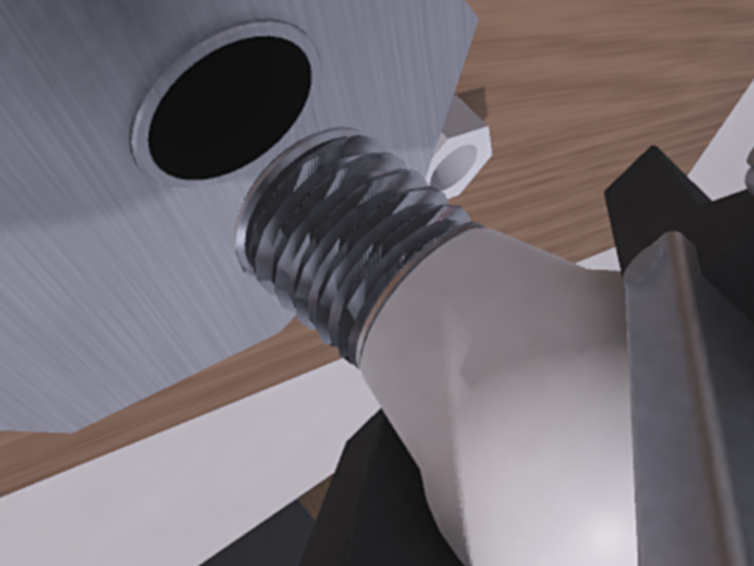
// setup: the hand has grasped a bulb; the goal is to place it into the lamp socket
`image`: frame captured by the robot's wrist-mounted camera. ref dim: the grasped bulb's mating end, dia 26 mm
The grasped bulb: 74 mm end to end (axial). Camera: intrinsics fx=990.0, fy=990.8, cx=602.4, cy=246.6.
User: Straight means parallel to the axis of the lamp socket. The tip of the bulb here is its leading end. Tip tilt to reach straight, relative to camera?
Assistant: 3° toward the camera.

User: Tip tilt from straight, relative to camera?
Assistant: 3° away from the camera.

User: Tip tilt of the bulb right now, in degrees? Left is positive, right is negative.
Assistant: +6°

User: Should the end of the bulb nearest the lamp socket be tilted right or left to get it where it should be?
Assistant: right

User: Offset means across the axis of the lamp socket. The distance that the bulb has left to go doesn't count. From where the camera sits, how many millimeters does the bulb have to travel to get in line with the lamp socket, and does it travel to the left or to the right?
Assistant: 1 mm, to the right
